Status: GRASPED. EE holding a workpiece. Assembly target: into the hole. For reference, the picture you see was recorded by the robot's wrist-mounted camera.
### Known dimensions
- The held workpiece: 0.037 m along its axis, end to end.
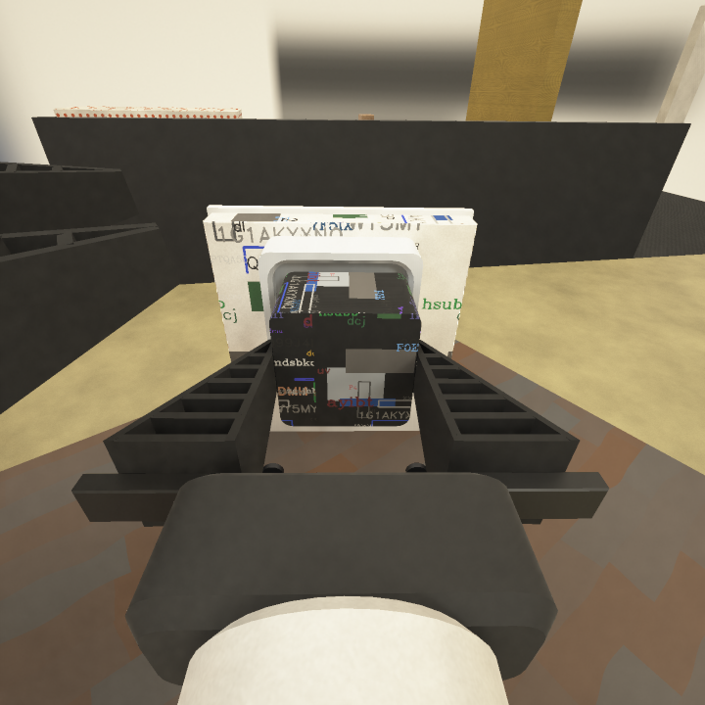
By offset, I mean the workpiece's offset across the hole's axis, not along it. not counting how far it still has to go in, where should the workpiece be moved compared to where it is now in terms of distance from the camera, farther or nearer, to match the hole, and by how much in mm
farther, 1.2 mm
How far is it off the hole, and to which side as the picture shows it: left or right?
2.1 mm to the right
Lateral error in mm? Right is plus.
2.1 mm
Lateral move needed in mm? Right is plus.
-2.1 mm
